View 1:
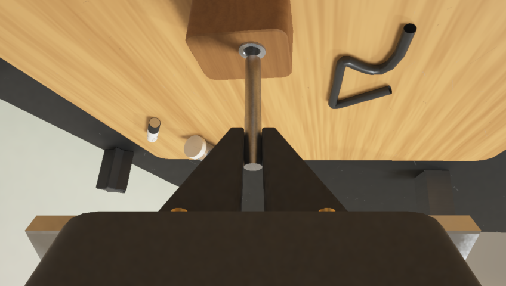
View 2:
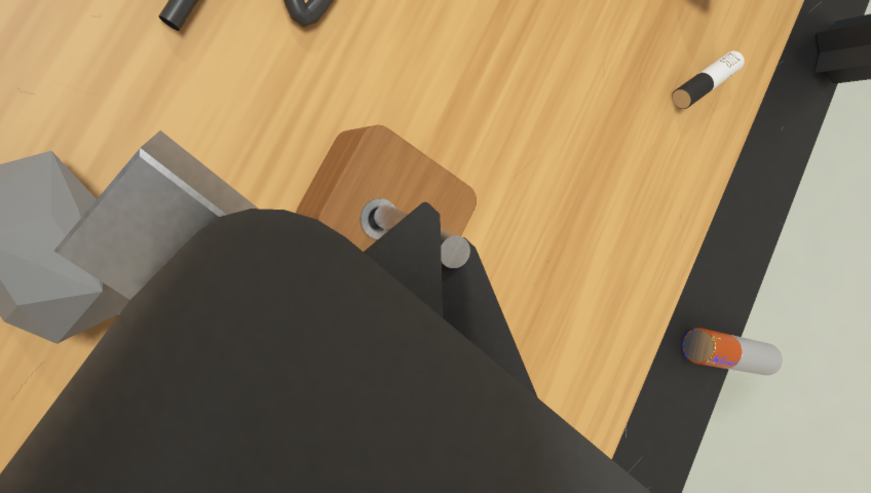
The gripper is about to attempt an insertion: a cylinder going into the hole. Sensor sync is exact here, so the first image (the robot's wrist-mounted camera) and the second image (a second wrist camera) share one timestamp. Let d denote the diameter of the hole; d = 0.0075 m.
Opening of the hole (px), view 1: (252, 52)
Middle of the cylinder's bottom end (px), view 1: (252, 60)
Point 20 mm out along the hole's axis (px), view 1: (248, 90)
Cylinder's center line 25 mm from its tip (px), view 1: (252, 105)
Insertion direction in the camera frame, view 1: [0.07, -0.94, 0.33]
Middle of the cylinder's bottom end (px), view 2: (385, 216)
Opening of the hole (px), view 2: (380, 219)
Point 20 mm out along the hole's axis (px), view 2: (410, 224)
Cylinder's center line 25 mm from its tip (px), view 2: (412, 230)
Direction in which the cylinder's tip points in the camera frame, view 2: [-0.36, -0.19, 0.91]
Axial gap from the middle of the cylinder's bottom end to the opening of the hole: 3.9 mm
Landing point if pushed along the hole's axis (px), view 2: (380, 215)
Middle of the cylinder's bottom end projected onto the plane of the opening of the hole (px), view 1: (253, 53)
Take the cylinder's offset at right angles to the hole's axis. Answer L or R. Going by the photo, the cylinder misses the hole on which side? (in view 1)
R
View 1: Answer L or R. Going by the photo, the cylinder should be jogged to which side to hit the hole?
L
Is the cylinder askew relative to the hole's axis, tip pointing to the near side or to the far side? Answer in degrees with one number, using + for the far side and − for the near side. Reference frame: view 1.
9
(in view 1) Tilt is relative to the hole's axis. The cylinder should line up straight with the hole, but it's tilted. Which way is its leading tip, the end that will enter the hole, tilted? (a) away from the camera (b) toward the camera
a
